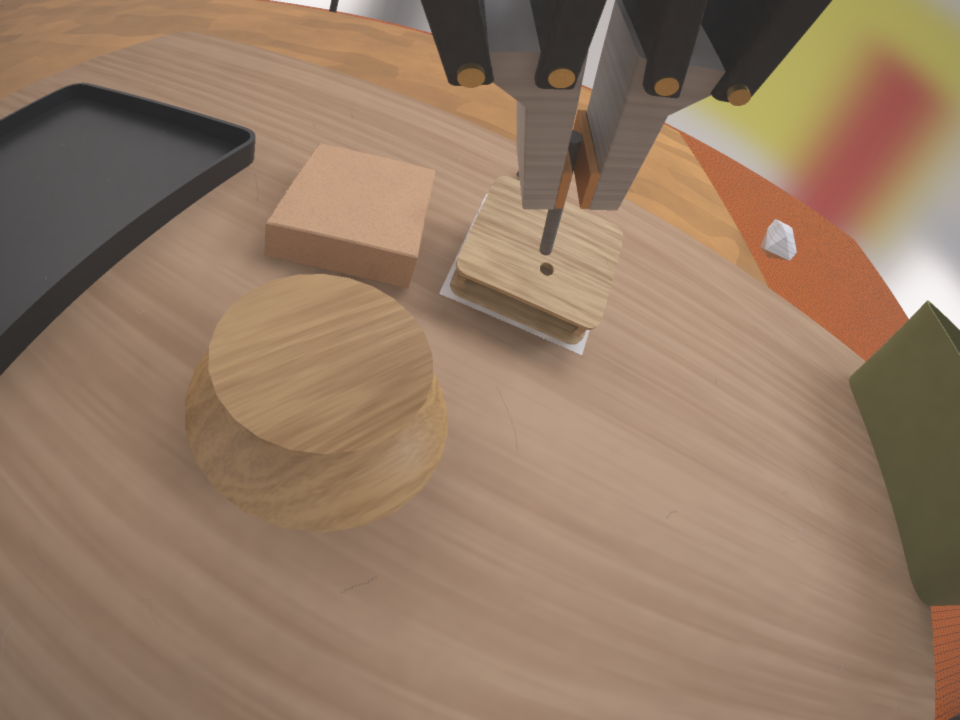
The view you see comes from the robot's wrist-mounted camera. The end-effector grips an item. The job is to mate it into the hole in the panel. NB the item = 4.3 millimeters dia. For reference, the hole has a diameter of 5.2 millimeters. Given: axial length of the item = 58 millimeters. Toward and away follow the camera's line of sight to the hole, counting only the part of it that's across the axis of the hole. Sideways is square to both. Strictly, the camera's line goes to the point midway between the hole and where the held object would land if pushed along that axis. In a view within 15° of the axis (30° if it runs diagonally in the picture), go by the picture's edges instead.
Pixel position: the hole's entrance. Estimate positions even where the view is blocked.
(546, 269)
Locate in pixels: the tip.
(545, 250)
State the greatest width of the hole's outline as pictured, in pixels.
14 px
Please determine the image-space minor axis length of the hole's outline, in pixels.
12 px
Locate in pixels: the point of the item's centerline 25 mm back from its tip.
(555, 209)
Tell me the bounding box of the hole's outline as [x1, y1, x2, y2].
[539, 262, 553, 275]
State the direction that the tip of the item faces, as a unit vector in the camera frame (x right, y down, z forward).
[0.01, 0.27, 0.96]
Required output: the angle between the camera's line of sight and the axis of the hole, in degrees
34°
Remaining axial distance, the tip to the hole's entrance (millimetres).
9.4 mm
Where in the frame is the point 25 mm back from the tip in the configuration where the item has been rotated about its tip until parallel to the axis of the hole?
(570, 209)
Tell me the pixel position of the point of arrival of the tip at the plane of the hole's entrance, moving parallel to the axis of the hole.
(537, 262)
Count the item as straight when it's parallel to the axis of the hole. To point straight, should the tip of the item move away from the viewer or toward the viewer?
toward
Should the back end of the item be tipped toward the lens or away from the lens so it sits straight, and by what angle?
Away from the lens, 7°
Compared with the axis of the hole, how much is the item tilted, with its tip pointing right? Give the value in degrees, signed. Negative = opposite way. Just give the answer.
8
